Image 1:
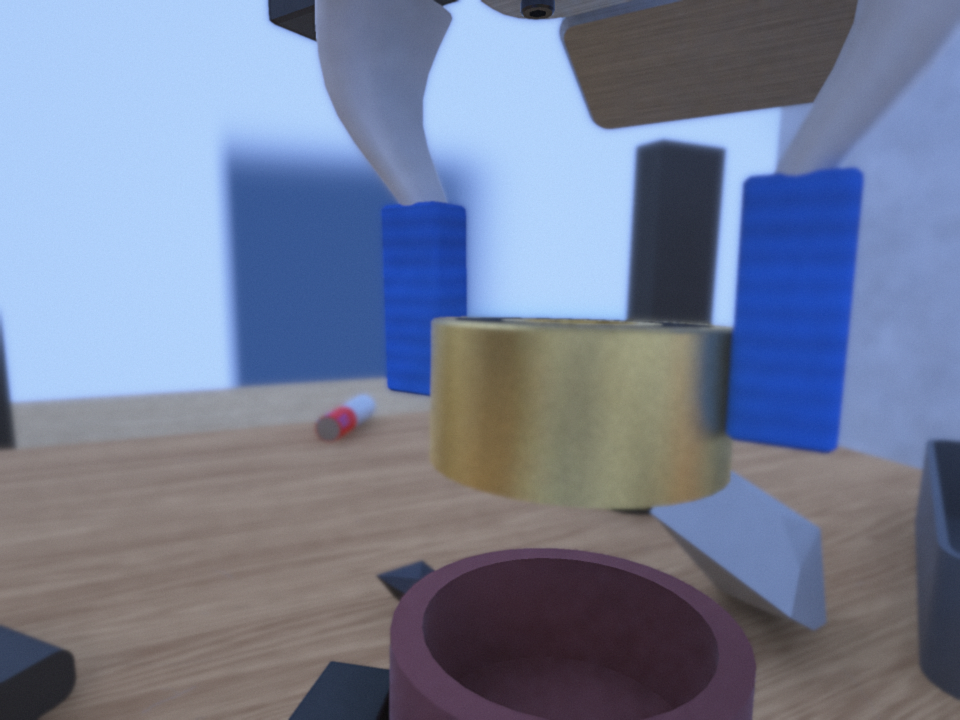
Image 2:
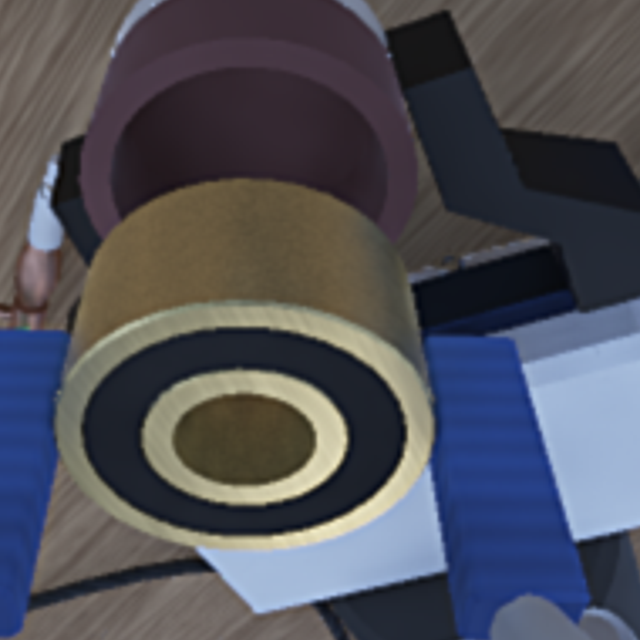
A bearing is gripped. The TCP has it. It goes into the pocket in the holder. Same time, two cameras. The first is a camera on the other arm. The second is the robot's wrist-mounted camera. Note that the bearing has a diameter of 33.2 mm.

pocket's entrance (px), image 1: (565,620)
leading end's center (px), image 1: (574,457)
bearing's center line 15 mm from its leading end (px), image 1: (579,326)
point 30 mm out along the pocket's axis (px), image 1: (575,370)
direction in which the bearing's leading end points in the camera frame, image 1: [-0.02, 0.99, 0.11]
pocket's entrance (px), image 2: (249,186)
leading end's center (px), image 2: (248,308)
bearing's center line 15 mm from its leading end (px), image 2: (244,436)
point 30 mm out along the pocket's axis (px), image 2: (242,389)
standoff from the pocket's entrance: 20.0 mm
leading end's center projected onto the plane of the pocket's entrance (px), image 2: (251,186)
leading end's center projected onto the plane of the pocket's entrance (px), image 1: (567,621)
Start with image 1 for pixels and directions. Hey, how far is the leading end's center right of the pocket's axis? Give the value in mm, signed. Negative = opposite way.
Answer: 0.3
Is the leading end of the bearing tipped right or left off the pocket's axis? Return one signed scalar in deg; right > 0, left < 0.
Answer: 0
